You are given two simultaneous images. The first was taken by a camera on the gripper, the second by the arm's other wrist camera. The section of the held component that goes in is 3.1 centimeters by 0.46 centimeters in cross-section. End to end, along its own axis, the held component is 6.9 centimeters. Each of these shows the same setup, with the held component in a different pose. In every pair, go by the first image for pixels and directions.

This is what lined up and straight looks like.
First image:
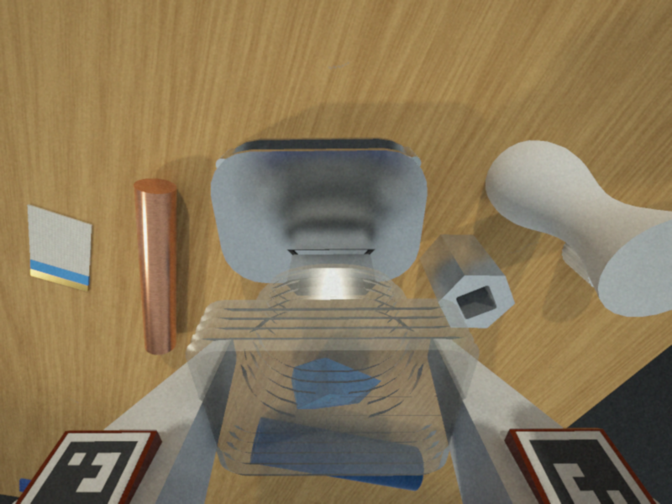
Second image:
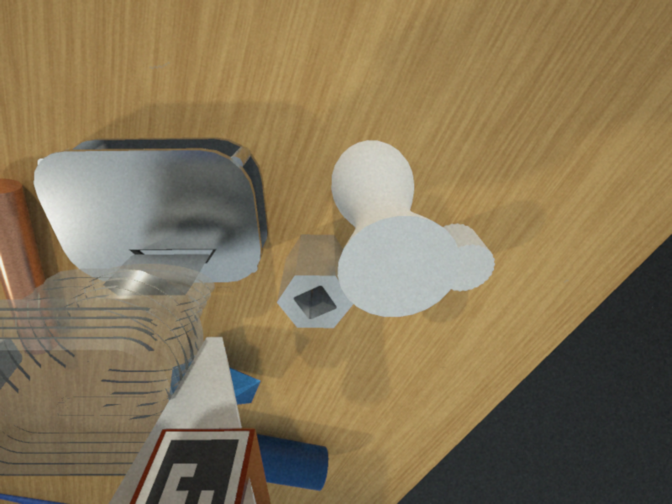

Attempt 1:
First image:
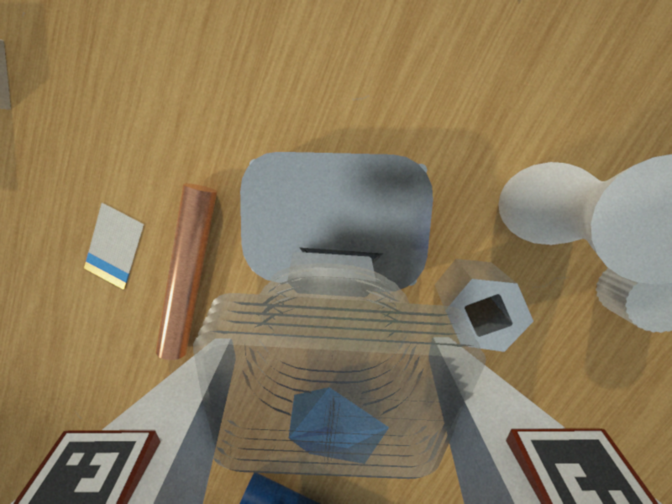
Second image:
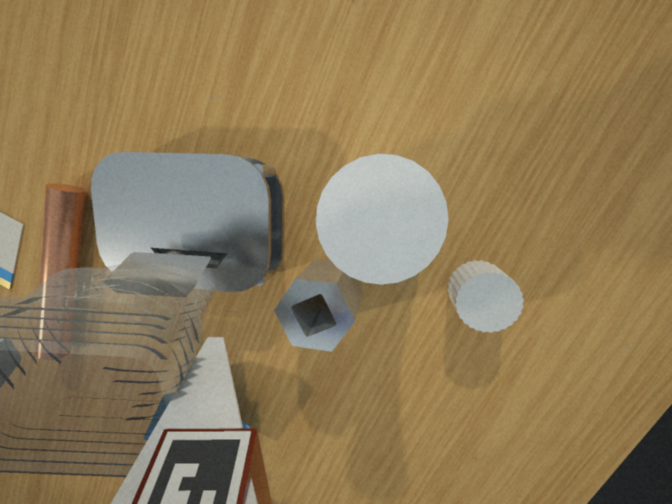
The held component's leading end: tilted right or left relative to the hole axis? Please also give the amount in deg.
10° left
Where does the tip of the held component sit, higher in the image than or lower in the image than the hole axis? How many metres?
0.001 m higher

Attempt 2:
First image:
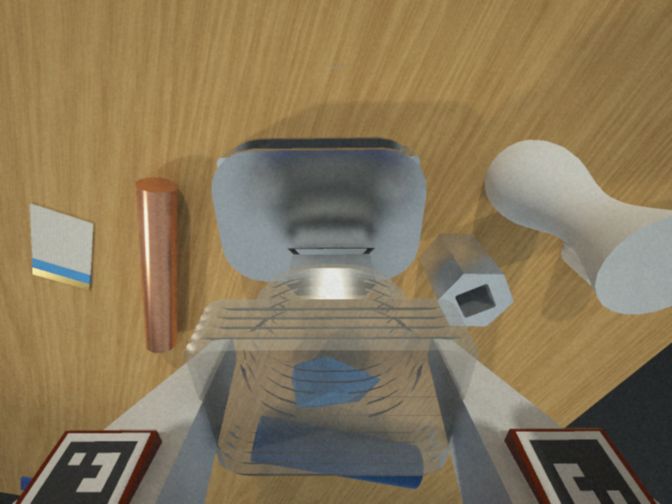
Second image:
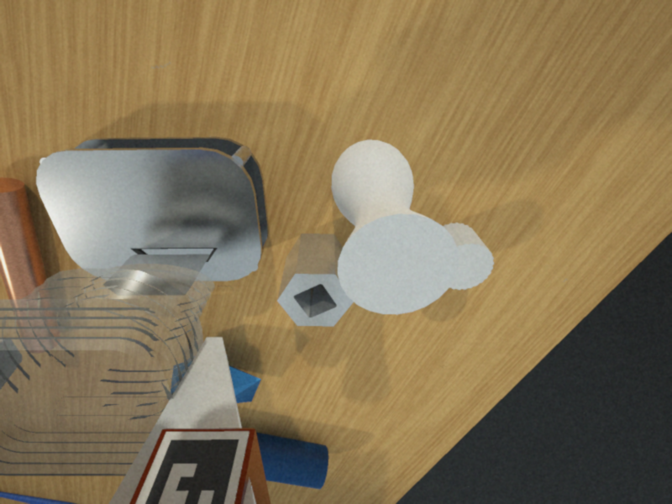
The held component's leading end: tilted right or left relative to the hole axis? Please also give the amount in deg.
0°
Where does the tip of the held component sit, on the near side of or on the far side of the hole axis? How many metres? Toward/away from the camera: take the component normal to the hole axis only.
0.000 m

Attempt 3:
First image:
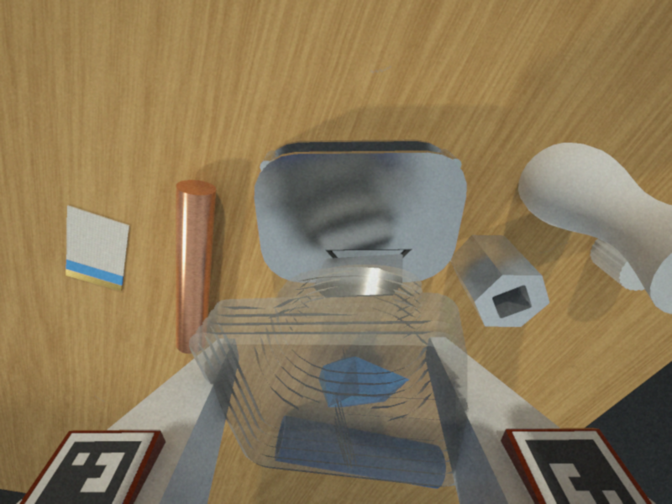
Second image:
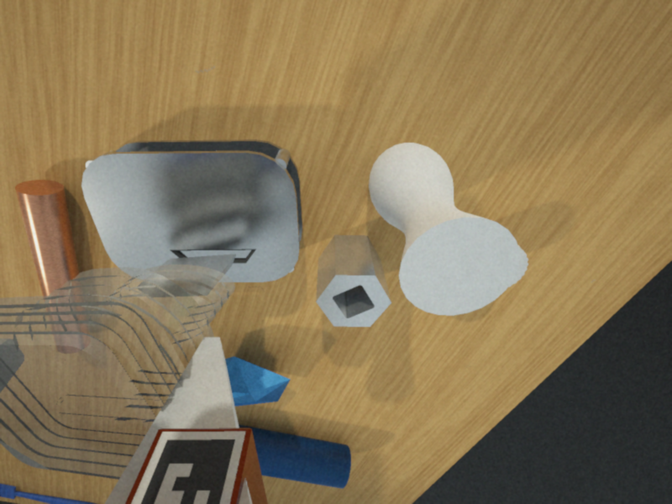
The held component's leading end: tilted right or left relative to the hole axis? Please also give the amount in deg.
11° right
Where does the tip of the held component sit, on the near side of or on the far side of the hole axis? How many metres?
0.001 m to the near side
